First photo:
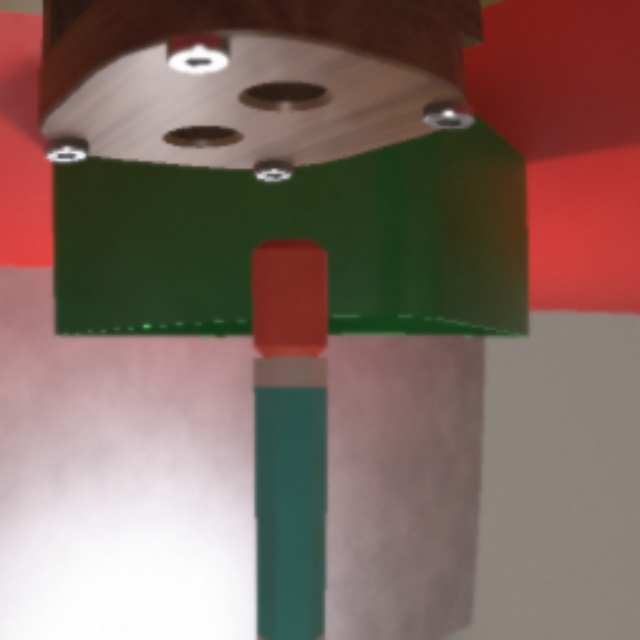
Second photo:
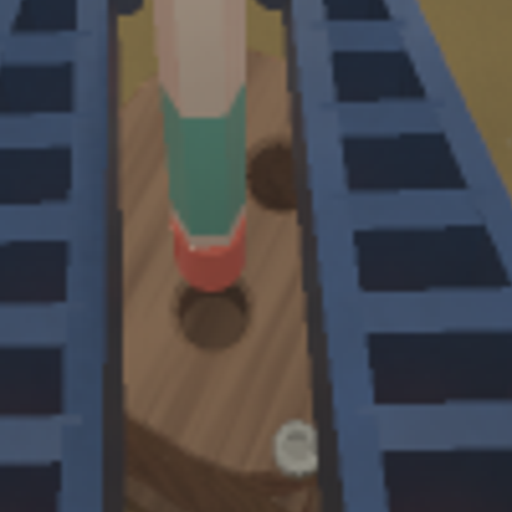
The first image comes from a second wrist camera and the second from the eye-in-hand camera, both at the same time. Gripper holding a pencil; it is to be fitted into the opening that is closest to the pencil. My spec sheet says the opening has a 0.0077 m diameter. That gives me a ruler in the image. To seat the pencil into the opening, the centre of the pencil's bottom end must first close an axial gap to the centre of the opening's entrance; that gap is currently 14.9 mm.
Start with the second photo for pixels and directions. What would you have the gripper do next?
It's lined up and straight, so guide it straight in.
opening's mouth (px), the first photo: (286, 97)
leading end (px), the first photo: (289, 242)
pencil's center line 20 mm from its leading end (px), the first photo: (291, 449)
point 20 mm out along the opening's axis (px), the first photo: (289, 294)
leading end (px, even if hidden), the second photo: (210, 257)
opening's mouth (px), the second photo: (213, 310)
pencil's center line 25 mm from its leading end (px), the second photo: (205, 151)
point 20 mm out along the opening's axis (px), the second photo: (209, 237)
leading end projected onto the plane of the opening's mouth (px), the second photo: (213, 310)
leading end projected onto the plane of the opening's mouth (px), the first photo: (286, 97)
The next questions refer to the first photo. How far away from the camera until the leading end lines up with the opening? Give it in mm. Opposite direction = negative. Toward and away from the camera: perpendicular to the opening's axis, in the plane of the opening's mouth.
0.0
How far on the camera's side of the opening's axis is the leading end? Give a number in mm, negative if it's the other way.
0.0
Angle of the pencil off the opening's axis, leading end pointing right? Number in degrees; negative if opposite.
0
